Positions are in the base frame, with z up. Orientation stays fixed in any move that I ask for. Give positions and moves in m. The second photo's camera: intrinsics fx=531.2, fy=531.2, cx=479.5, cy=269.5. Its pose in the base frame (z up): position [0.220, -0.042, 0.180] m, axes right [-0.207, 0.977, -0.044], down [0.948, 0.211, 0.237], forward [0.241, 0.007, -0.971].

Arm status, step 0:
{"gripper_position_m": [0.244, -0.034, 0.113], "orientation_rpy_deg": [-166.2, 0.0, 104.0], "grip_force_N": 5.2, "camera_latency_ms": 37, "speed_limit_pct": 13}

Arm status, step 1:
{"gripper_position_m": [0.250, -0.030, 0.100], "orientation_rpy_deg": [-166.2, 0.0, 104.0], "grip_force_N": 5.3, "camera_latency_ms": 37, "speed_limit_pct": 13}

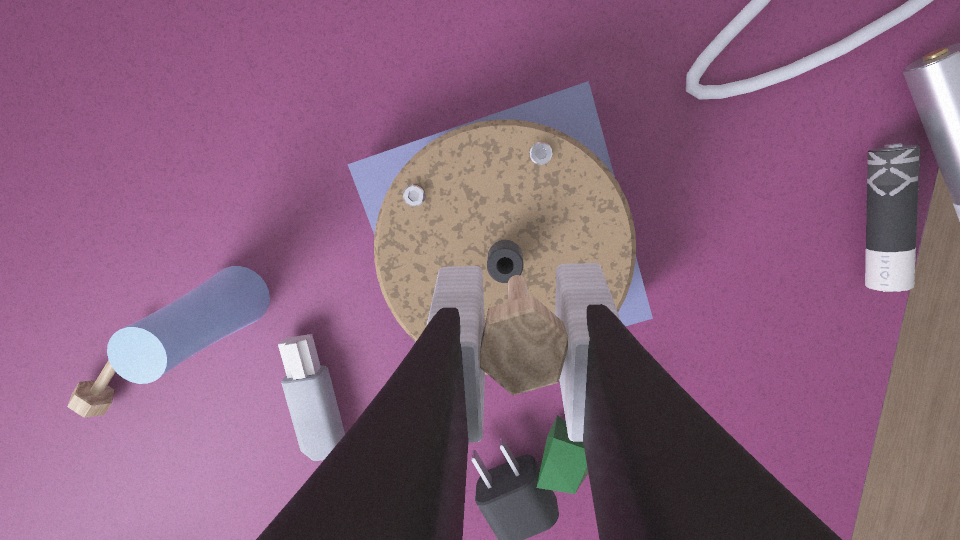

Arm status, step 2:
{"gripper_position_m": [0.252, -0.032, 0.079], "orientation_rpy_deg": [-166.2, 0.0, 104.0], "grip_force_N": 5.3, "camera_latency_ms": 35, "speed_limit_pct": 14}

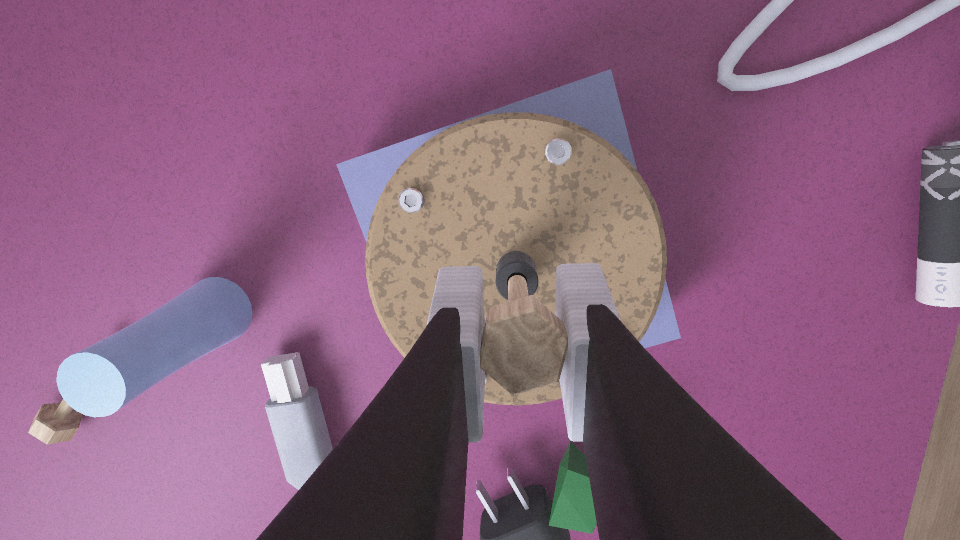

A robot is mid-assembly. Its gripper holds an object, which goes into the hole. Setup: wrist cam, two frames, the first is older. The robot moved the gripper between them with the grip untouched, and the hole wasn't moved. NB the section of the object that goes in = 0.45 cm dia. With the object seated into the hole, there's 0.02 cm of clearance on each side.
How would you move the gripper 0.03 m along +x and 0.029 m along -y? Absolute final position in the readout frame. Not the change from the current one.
[0.282, -0.061, 0.079]

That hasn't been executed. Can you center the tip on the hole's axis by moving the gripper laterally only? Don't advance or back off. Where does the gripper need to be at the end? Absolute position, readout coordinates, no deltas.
[0.252, -0.032, 0.079]
